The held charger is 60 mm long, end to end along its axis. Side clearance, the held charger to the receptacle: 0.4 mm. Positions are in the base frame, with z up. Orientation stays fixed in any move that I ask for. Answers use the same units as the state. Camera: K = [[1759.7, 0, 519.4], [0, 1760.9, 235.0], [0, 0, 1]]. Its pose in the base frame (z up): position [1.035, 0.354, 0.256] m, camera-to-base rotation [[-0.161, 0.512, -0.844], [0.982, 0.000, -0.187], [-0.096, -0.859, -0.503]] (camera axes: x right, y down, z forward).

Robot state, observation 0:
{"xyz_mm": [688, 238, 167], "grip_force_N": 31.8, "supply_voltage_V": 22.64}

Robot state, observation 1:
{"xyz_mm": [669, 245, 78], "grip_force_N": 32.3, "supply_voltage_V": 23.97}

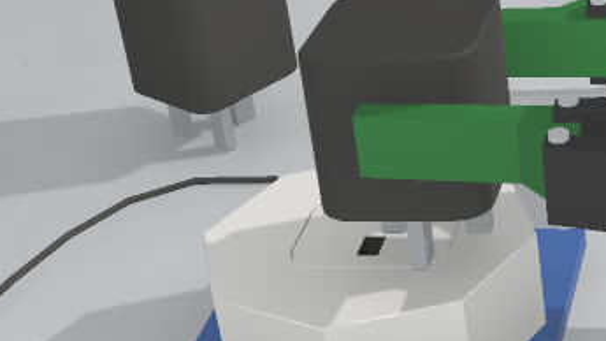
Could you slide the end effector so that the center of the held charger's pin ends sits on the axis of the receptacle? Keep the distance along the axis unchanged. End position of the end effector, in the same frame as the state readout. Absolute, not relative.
[656, 228, 78]
